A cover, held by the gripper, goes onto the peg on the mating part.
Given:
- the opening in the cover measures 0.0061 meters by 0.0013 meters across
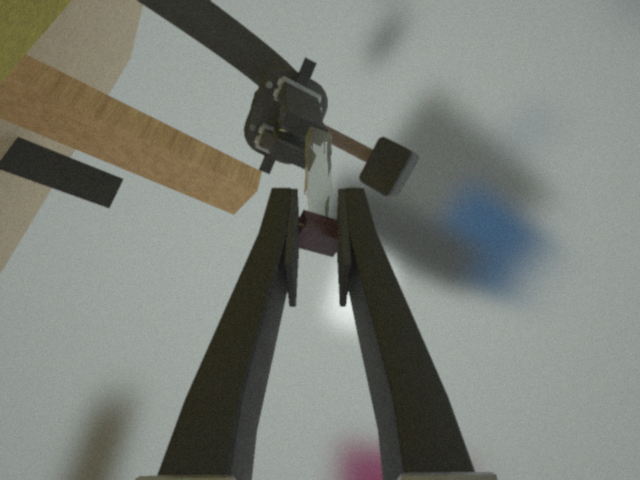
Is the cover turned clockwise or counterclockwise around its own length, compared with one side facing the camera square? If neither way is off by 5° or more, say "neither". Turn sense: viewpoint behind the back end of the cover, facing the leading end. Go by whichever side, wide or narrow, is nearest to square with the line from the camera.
Clockwise

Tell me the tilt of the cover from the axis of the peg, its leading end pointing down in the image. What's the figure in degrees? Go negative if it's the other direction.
-28

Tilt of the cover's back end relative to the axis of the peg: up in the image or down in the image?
Down

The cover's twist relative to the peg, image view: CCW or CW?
CCW

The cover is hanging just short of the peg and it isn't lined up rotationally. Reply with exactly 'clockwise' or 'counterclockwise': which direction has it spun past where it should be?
counterclockwise

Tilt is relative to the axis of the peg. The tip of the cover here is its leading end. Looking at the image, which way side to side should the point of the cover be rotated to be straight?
Left

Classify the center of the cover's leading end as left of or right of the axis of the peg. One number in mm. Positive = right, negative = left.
10

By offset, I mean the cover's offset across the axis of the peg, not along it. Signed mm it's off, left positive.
-10 mm

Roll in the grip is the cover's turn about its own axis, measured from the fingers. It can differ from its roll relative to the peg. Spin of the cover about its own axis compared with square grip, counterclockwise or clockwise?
Clockwise
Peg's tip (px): (298, 136)
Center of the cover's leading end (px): (318, 135)
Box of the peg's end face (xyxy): [292, 133, 304, 139]
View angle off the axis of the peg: 9°
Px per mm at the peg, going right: 2.0
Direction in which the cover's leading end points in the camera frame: [-0.01, -0.72, 0.69]
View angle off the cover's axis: 30°

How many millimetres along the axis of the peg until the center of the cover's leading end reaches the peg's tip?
Unclear when looking along the axis: probably 0 to 15 mm. A look from the side would help.
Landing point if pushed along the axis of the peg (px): (317, 135)
